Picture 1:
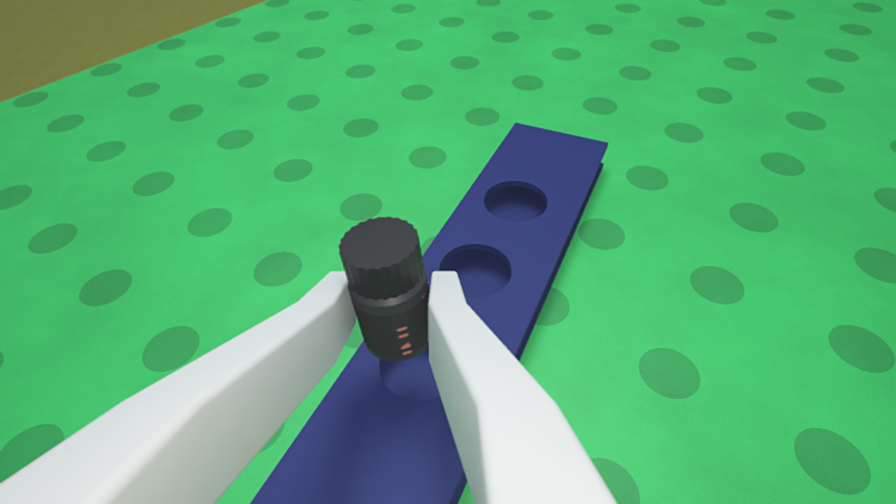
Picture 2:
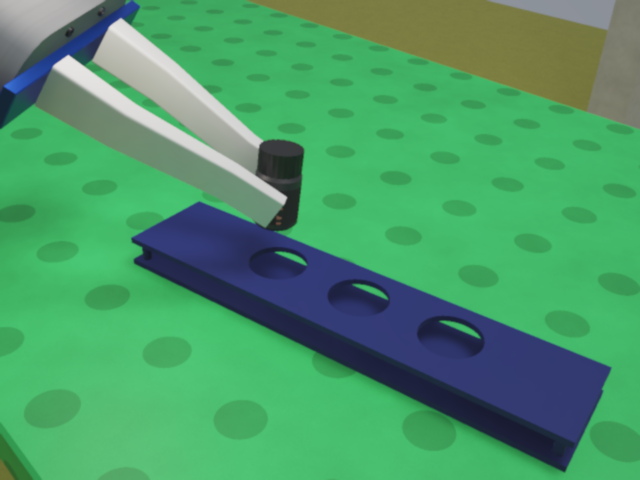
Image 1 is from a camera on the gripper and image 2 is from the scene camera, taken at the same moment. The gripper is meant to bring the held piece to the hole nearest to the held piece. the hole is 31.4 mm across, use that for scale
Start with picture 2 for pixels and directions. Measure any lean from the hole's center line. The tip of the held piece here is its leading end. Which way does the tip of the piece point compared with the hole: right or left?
Left

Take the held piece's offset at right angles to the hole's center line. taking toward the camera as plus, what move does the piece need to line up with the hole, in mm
+6.0 mm

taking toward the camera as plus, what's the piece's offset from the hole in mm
-6.0 mm

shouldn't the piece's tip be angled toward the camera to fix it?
no

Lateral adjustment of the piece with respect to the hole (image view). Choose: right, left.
Right

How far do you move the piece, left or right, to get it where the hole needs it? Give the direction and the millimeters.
2.4 mm right

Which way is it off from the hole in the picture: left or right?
Left
